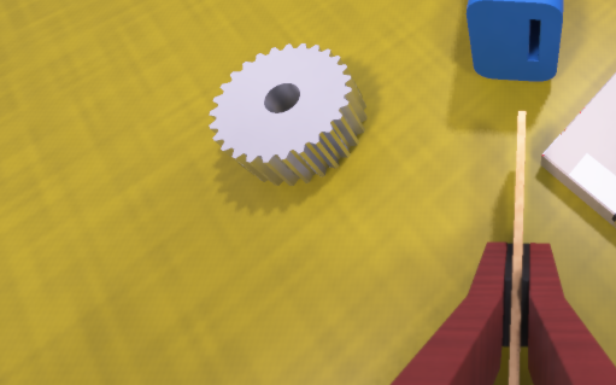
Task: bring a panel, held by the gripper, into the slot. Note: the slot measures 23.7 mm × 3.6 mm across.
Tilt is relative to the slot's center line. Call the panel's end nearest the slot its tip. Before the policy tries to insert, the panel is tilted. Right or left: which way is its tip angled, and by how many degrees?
Left, 2 degrees
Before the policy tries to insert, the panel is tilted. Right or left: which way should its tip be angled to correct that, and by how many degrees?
Right, 2 degrees
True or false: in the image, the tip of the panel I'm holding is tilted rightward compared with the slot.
False
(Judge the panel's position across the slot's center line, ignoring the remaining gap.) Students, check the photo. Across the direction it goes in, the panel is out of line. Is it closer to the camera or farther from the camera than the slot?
Farther
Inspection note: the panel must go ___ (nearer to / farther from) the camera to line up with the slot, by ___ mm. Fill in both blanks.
Nearer to, 1.8 mm
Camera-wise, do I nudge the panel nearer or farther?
nearer
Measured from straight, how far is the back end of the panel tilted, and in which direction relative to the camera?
7°, away from the camera
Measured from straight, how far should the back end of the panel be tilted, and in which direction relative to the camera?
7°, toward the camera
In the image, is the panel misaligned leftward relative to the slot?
Yes
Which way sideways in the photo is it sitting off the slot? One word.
left
